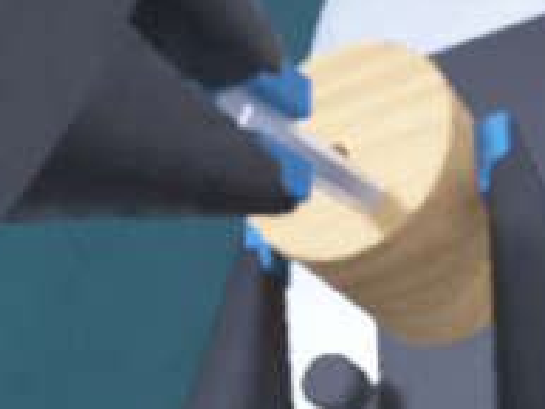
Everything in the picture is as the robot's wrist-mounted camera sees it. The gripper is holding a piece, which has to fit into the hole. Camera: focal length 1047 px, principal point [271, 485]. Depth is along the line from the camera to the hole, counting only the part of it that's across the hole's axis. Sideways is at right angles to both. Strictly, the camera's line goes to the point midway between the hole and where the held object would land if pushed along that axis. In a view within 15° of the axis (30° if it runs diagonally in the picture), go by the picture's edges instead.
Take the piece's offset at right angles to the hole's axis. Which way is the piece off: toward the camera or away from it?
Toward the camera, 12.8 mm.
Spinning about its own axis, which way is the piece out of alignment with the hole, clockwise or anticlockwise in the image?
It's out clockwise.
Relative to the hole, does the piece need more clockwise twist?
No.
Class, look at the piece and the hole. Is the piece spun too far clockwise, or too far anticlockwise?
clockwise
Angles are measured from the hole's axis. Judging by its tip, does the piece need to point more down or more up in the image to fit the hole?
down
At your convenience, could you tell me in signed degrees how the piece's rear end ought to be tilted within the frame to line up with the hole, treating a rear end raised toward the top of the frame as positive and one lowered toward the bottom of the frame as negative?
+6°
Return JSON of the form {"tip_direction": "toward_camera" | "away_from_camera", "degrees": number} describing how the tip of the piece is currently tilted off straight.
{"tip_direction": "away_from_camera", "degrees": 9}
